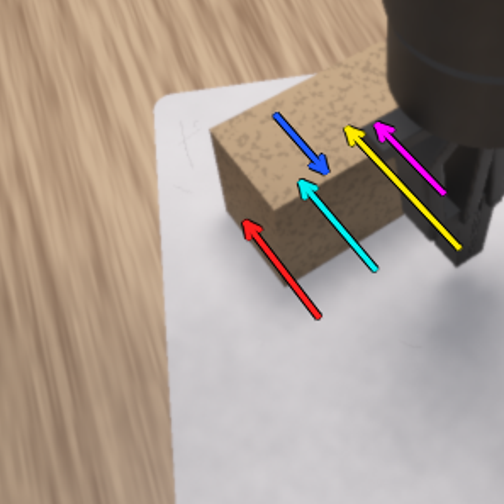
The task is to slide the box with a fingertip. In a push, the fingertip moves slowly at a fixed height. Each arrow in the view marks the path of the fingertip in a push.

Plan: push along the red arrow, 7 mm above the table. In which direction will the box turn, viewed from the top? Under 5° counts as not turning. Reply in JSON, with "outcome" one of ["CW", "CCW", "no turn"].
{"outcome": "CW"}

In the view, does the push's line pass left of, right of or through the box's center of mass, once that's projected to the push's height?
Left of it

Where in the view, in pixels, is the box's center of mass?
[334, 161]

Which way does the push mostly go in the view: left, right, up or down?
up
